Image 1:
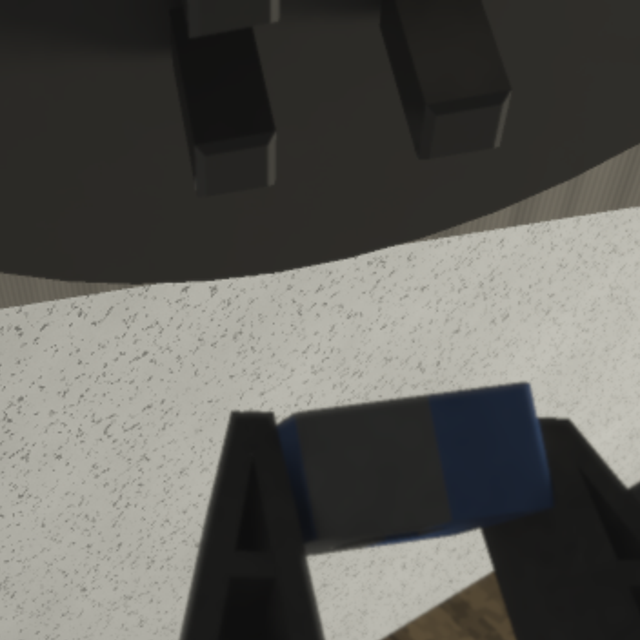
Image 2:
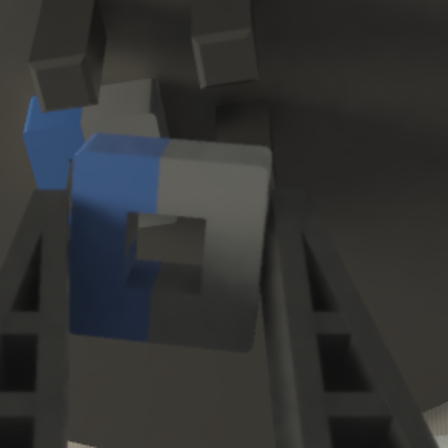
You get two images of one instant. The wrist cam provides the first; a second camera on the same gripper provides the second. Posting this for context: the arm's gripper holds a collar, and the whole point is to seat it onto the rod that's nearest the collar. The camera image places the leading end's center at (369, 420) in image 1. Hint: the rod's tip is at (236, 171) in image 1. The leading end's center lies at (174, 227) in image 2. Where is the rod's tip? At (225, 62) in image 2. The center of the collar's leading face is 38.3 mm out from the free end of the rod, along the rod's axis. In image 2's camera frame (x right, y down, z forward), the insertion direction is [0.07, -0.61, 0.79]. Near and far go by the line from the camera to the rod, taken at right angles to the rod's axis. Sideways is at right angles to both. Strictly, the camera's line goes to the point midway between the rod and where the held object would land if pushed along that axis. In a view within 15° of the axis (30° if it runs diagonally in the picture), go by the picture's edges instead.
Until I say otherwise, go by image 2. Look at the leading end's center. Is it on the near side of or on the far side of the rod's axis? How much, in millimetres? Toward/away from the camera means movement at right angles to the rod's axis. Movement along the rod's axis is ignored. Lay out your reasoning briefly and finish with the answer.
Image 2: leading end at (174, 227), rod at (225, 62)
Image 1: leading end at (369, 420), rod at (236, 171)
Let g be the gap along the axis, d the offset away from image 2's camera, and s the offset to the right in image 2
s ≈ -7.3 mm
In image 2 it looks 21.5 mm out along the axis: 0.48 g + 0.88 d + 0.03 s = 21.5
In image 1 it looks 28.2 mm out along the axis: 0.76 g - 0.62 d - 0.18 s = 28.2
Solving: g = 38.4 mm, d = 3.7 mm
Final answer: 3.7 mm to the far side
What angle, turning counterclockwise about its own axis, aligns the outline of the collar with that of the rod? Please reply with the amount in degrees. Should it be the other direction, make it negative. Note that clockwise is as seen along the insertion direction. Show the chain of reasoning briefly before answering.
Across its leading end, its midline runs from (86, 219) to (264, 235)
Matched to the rod, that would run from (87, 237) to (264, 216)
So it's rolled about 12° clockwise
Final answer: 12
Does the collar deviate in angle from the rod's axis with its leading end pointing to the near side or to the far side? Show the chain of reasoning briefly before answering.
Leading end at (174, 227)
10 mm back along its center line: (166, 247)
If it were straight, that would be at (173, 274)
The difference has a component of 22.8 px to the near side
At about 6.23 px/mm, that's 22.8 / 6.23 = 3.7 mm
Its rear end leans asin(3.7 / 10) = 22° that way, so its leading end points to the far side
Final answer: Far side
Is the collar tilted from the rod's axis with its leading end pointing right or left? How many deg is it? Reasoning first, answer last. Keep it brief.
Leading end at (174, 227)
10 mm back along its center line: (166, 247)
If it were straight, that would be at (173, 274)
The difference has a component of 6.6 px left
At about 7.9 px/mm, that's 6.6 / 7.9 = 0.8 mm
Its rear end leans asin(0.8 / 10) = 5° that way, so its leading end points right
Final answer: 5° right
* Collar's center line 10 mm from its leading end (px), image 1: (387, 514)
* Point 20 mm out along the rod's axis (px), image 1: (264, 305)
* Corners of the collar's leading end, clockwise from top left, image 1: (226, 455), (293, 411), (534, 379), (433, 427)
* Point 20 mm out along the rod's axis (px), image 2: (227, 130)
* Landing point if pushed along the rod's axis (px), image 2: (179, 83)
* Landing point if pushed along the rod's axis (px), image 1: (304, 145)
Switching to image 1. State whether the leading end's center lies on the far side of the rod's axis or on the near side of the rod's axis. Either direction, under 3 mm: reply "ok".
ok
